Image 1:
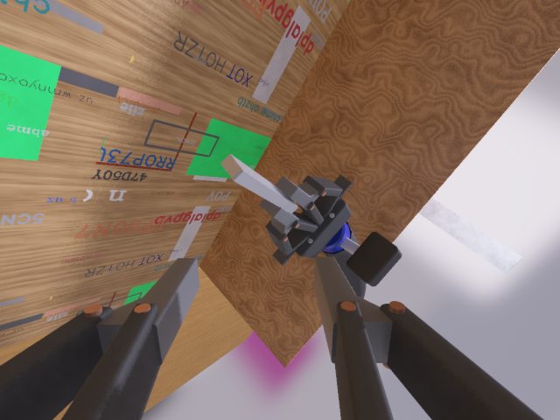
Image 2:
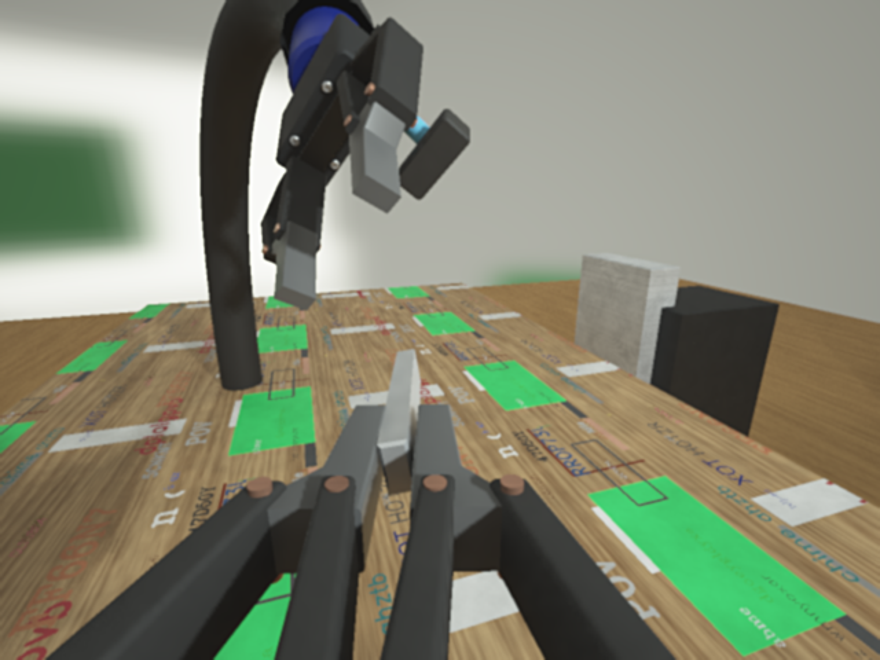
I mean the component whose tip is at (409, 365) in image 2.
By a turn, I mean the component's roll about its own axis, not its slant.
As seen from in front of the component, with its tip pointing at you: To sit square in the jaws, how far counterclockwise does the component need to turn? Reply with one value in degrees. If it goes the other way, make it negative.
9
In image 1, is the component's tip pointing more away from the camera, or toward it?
toward
